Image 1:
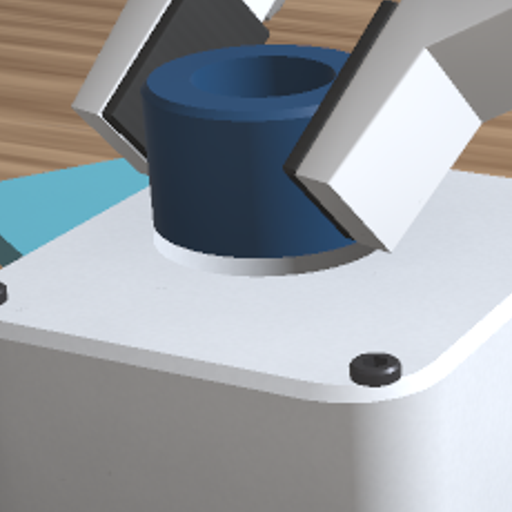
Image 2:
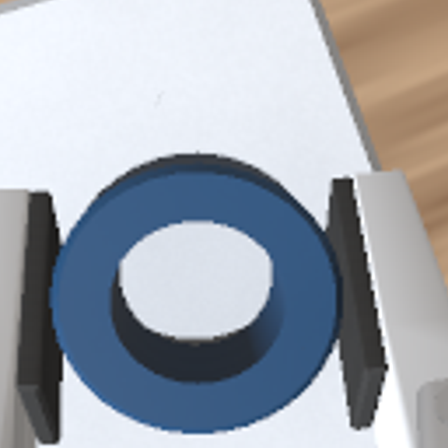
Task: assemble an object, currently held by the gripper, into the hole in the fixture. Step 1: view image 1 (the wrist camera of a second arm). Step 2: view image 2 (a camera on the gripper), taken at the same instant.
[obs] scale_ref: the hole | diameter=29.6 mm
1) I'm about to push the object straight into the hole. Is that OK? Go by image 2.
Yes. It's lined up and straight, so slide it straight in.

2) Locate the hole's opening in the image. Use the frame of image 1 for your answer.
[272, 231]

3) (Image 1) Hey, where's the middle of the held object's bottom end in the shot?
[272, 214]

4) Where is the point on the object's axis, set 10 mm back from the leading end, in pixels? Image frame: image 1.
[267, 136]

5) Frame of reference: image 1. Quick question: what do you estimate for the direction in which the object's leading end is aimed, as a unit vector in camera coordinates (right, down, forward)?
[0.01, 0.86, 0.51]

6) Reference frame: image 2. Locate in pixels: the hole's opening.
[195, 270]

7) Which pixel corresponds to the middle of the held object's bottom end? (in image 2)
[195, 274]

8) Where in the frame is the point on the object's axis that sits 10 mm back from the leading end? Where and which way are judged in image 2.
[196, 290]

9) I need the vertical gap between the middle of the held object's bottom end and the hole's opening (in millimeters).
2 mm

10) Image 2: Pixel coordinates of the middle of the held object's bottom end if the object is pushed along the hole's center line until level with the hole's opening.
[195, 271]

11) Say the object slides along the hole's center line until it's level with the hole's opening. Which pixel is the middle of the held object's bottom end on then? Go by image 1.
[273, 231]

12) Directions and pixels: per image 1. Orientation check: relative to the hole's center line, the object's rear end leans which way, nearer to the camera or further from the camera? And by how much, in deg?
0 deg
